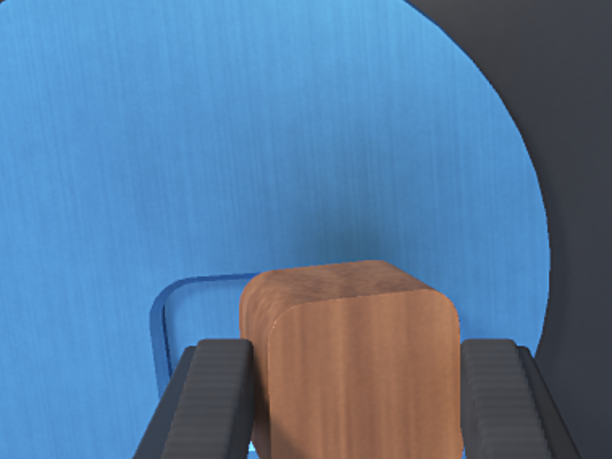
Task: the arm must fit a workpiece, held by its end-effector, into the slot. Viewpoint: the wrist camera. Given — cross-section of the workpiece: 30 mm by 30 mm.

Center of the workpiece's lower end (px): (326, 351)
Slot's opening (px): (251, 363)
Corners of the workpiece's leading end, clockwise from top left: (237, 273), (404, 256), (410, 425), (243, 452)
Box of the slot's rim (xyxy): [155, 277, 345, 446]
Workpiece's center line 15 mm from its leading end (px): (351, 378)
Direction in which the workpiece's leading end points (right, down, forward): [-0.30, 0.02, 0.95]
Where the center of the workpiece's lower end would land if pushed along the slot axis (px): (328, 313)

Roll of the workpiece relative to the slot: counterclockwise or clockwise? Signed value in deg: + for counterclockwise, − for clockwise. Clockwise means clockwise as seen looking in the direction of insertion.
-4

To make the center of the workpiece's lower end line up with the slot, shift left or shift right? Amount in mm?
Left, 13.0 mm

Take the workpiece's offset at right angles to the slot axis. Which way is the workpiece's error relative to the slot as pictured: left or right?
Right

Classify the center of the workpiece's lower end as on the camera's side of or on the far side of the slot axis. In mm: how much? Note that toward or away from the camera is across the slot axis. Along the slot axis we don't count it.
Camera's side, 12.4 mm

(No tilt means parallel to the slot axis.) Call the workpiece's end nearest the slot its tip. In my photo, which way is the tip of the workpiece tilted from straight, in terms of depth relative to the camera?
Away from the camera

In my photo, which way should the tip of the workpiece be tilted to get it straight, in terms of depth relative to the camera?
Toward the camera

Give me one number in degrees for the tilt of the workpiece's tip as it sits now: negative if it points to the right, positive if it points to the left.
+16°

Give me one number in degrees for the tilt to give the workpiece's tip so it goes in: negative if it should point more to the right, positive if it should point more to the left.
-16°
